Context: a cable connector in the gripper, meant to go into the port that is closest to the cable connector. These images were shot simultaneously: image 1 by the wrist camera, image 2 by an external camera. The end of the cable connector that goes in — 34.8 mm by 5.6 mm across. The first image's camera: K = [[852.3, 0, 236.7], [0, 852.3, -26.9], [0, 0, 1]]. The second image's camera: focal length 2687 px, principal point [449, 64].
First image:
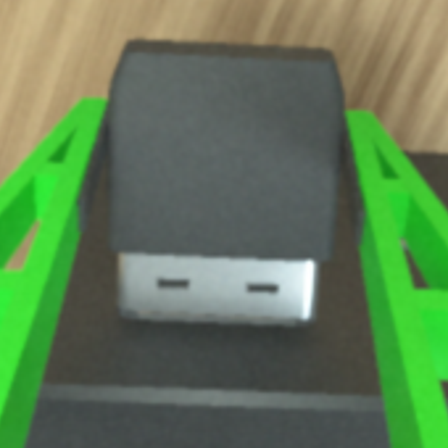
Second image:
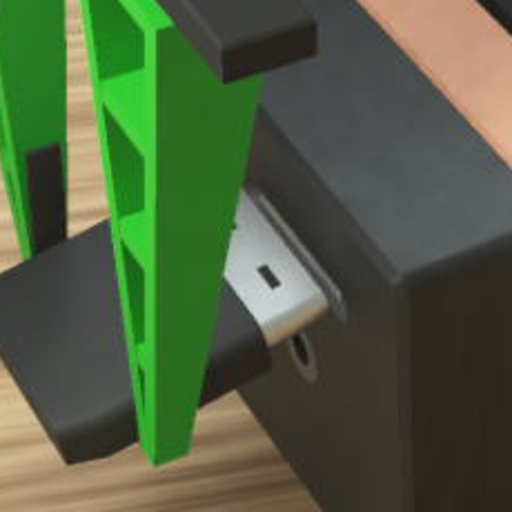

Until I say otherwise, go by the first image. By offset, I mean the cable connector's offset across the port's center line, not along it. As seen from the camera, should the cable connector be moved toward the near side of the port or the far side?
far

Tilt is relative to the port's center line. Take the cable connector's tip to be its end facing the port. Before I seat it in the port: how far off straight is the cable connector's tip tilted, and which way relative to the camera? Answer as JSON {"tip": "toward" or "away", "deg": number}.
{"tip": "toward", "deg": 10}
